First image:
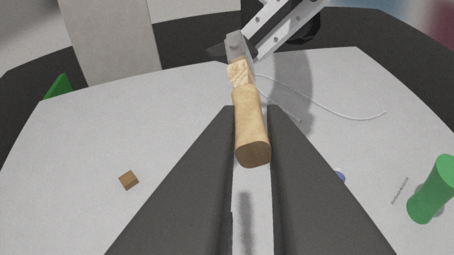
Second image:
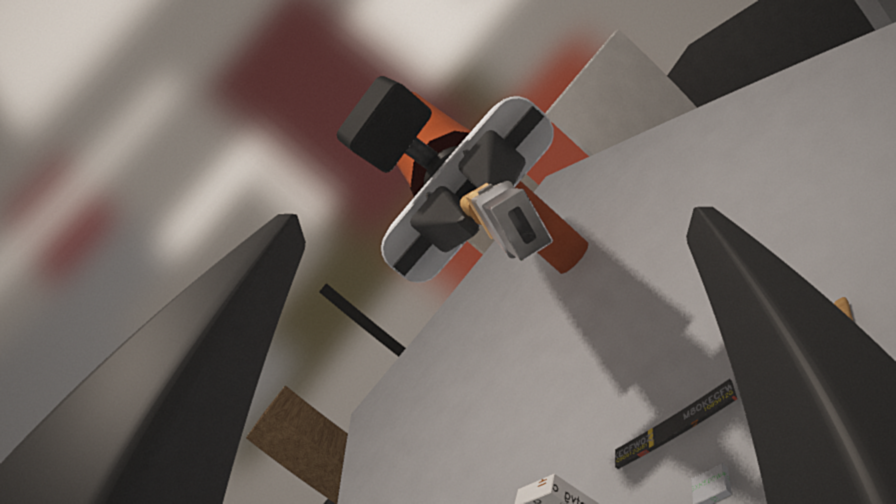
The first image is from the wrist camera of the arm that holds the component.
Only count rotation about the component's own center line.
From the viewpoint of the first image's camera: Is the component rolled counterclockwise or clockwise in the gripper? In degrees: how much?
Counterclockwise, 18°
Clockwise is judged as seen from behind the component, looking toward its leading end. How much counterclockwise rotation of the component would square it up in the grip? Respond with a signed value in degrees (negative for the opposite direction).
-18
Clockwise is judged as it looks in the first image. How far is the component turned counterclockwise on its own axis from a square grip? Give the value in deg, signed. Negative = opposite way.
18
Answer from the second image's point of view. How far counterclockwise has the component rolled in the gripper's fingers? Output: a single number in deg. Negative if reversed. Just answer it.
-18
